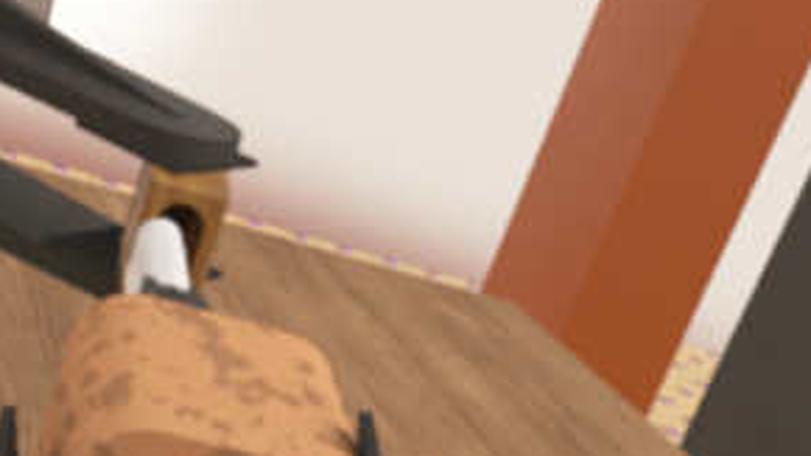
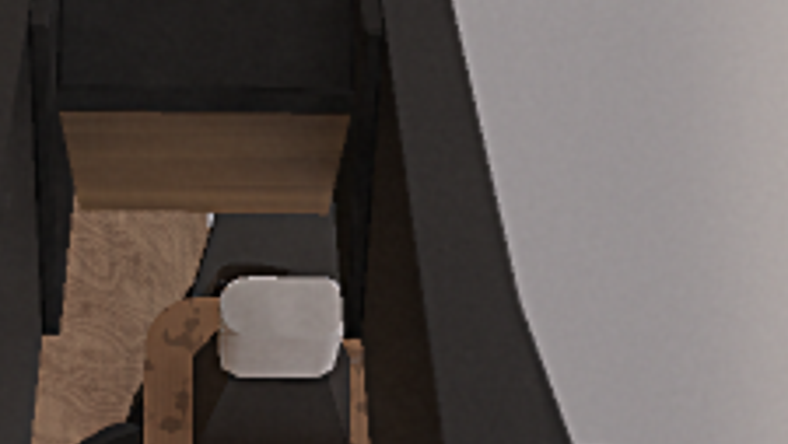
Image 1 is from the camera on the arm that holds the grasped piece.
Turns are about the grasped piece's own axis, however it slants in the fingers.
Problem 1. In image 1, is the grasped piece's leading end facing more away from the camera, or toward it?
away
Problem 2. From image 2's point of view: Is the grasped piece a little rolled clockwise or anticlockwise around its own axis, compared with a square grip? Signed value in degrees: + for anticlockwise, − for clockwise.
16
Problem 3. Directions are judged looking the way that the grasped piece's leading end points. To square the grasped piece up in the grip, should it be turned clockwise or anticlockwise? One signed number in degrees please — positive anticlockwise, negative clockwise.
16
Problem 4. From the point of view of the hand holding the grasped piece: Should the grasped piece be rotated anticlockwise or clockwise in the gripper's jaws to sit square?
anticlockwise
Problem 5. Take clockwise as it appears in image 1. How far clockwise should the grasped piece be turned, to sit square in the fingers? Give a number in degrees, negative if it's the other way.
-16
